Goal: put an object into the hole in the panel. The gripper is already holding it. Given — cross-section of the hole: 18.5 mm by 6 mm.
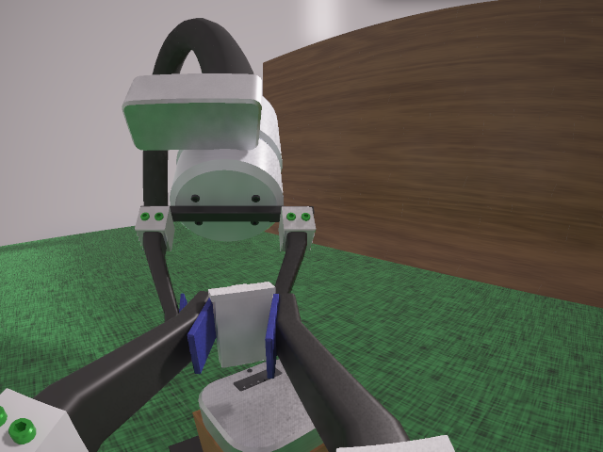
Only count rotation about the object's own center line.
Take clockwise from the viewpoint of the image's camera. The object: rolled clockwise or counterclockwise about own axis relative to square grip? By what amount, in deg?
Counterclockwise, 24.3 deg

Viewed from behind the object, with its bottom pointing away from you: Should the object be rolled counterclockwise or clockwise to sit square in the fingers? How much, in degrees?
Clockwise, 24.3 deg
